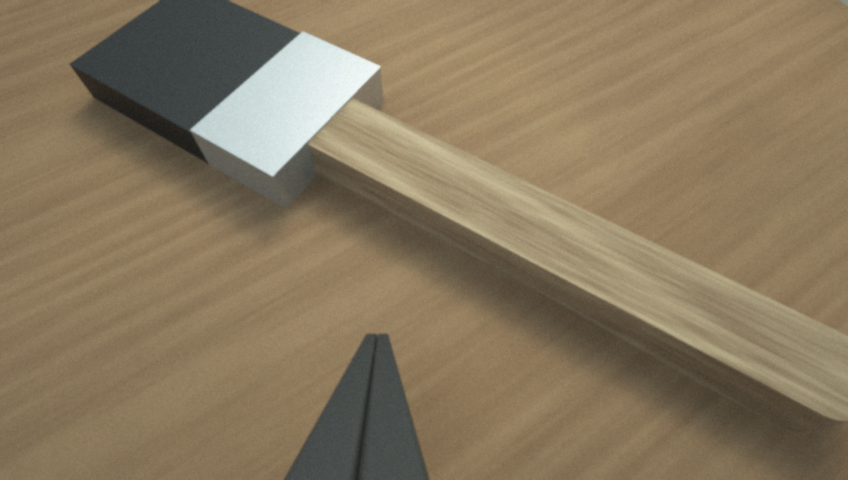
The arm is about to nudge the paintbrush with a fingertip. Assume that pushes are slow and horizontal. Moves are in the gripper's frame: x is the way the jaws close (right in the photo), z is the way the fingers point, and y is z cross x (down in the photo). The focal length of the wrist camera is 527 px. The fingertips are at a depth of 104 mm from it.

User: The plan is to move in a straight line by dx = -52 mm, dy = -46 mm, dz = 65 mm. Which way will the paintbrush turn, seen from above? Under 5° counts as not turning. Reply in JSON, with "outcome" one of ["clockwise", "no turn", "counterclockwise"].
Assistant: {"outcome": "clockwise"}

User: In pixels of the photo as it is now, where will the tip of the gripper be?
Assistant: (197, 71)

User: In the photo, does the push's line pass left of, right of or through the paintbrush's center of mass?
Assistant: Left of it
